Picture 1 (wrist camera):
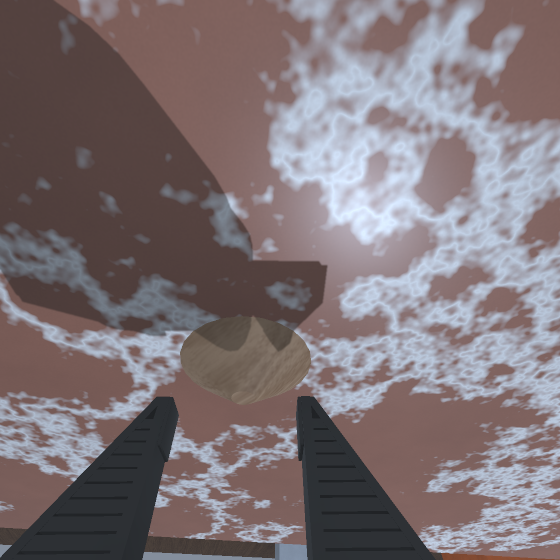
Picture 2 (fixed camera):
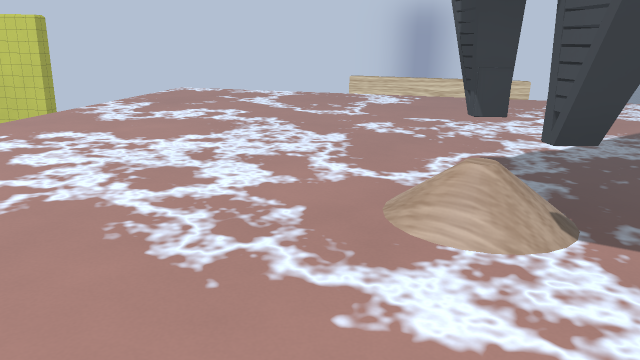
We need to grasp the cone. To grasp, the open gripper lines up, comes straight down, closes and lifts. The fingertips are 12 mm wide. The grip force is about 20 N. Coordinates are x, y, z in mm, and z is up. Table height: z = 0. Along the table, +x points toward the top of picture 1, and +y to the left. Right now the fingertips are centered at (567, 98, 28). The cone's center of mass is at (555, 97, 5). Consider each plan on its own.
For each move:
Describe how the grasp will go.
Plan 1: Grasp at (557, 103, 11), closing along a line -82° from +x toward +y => It slips out of the fingers as they lift.
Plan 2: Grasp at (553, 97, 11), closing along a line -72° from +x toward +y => It slips out of the fingers as they lift.
